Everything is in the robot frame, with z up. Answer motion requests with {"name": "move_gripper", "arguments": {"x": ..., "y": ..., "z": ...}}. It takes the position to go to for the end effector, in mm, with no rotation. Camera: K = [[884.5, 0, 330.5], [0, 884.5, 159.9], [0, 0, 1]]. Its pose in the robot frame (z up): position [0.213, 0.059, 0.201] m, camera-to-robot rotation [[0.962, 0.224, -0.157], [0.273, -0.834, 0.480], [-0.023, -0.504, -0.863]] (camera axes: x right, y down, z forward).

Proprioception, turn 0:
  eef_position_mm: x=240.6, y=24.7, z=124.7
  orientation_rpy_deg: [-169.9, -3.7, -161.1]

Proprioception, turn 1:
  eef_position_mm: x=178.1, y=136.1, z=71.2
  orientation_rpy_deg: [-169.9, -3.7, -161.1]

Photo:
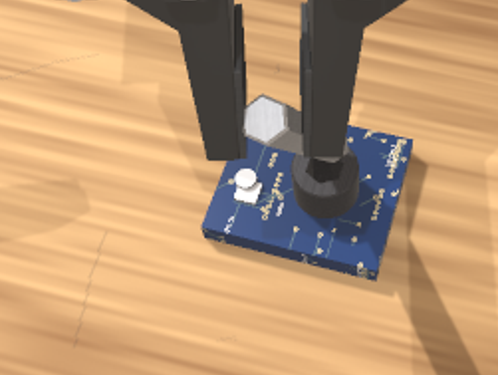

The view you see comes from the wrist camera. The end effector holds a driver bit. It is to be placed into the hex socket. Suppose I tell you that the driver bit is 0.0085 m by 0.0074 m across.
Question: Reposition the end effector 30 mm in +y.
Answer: {"name": "move_gripper", "arguments": {"x": 178.1, "y": 166.1, "z": 71.2}}

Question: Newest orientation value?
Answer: [-169.9, -3.7, -161.1]

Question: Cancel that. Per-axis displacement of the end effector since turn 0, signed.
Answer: x=-62.5, y=111.4, z=-53.5
